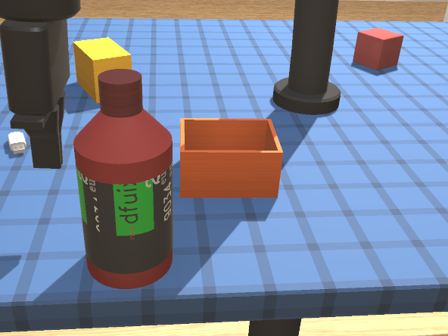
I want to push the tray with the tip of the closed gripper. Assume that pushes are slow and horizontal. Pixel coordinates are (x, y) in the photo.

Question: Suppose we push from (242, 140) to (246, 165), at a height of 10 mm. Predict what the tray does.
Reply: It slides, and turns clockwise by about 25° (seen from above).
